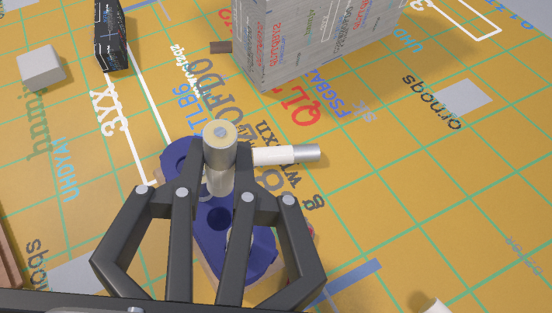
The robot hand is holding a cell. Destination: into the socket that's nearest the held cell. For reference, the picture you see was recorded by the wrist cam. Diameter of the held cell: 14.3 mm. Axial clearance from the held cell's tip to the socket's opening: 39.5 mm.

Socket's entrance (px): [219, 218]
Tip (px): [220, 184]
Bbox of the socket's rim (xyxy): [207, 206, 231, 230]
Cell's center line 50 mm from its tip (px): [220, 133]
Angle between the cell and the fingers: 75 deg
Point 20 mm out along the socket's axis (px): [219, 206]
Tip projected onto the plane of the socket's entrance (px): [220, 211]

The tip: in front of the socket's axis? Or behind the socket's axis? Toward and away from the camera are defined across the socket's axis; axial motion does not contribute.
Behind

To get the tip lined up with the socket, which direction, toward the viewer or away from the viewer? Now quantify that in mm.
Toward, 4.5 mm

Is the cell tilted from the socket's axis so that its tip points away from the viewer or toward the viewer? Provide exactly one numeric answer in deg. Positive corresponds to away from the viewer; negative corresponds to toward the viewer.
1
